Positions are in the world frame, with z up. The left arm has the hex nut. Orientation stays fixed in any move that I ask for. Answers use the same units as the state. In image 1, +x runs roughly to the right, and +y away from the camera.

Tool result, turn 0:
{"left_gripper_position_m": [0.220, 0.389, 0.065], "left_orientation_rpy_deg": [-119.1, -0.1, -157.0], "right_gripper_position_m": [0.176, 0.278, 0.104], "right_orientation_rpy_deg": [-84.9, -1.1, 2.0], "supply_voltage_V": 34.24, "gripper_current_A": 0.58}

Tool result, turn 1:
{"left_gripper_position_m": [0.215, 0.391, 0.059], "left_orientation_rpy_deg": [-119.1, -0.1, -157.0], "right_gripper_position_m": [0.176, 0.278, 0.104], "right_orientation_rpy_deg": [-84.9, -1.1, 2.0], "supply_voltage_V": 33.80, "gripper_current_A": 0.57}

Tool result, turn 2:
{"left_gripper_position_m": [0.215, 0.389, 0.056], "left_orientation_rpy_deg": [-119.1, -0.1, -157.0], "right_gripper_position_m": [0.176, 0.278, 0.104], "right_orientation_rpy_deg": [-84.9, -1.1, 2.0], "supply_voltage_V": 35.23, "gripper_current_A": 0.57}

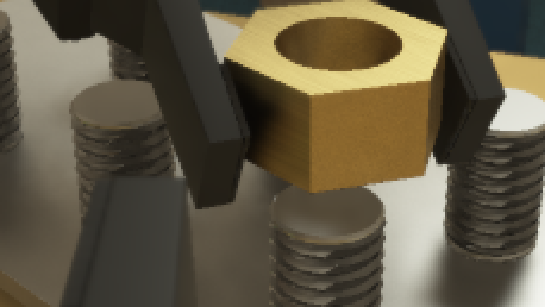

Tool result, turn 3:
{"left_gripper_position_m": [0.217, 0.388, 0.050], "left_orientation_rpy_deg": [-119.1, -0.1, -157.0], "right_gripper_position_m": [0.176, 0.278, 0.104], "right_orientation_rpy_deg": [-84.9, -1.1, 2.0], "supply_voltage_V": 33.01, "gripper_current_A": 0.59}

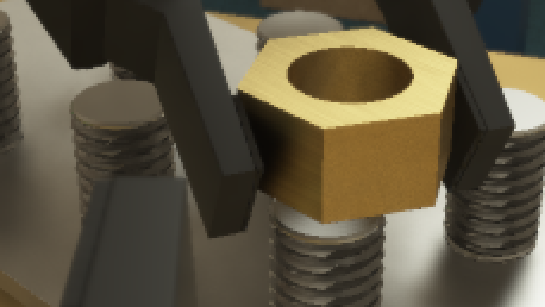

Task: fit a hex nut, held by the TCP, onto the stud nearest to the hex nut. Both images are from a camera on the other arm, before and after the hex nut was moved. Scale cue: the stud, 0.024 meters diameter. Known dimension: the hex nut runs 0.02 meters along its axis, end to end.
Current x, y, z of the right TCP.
[0.176, 0.278, 0.104]

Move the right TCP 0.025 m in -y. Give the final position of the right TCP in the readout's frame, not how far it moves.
[0.176, 0.253, 0.104]
